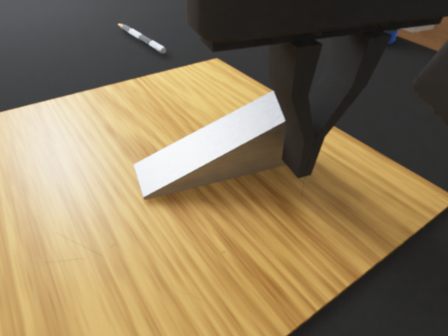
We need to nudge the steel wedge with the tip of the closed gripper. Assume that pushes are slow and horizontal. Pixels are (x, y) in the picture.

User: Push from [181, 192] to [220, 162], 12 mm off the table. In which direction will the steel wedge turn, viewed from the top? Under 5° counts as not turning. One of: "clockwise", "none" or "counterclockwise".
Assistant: clockwise
